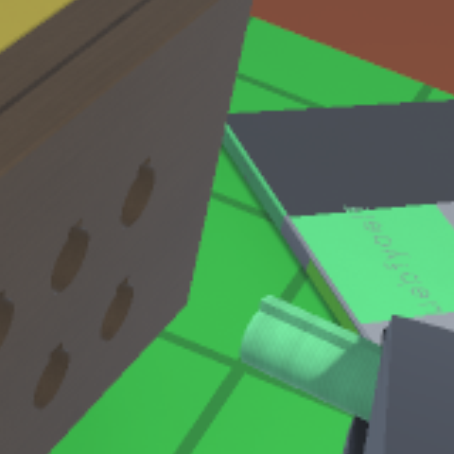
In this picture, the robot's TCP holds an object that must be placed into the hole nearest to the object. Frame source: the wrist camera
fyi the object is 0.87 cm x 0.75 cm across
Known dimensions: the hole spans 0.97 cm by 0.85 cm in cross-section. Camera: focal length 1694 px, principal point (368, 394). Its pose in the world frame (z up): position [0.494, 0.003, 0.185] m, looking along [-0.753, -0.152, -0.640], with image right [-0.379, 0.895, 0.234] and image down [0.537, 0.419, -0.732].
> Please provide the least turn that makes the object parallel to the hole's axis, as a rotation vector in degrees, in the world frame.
[-5, 0, 6]
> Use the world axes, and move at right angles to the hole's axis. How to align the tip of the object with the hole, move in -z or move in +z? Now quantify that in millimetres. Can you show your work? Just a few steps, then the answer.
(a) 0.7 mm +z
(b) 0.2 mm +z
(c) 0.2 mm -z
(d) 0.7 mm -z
Move down in the image ≈ 1.5 mm, along [0.65, 0.00, -0.76]
Move away from the camera ≈ -0.7 mm, along [-0.76, 0.00, -0.65]
z: 1.5 × -0.76 + -0.7 × -0.65 = -0.7 mm
Answer: d
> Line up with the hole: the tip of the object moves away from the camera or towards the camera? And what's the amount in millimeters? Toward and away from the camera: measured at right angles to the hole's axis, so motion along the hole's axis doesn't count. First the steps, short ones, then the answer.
Leading end at (257, 333), hole at (70, 260)
Gap along the axis ≈ 24.0 mm
Pushed straight in, it lands at (77, 249)
Its miss has a component of 2.2 px away from the camera
Scale that way ≈ 2.9 px/mm
Offset = 2.2 / 2.9 = 0.8 mm
Answer: Towards, 0.8 mm
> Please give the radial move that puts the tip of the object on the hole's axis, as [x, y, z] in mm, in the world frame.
[1.6, 0.0, -0.7]
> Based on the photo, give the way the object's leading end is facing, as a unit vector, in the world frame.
[-0.11, -0.99, -0.10]
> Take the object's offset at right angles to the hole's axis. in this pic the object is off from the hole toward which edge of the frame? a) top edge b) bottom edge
a
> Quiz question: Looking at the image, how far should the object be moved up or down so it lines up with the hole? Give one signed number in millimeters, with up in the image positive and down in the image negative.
-1.5 mm
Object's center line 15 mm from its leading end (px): (369, 385)
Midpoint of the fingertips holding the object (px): (401, 374)
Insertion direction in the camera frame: [-0.90, -0.42, 0.15]
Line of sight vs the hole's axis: 70°
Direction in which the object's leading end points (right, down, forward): [-0.87, -0.41, 0.30]
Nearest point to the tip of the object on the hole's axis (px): (250, 345)
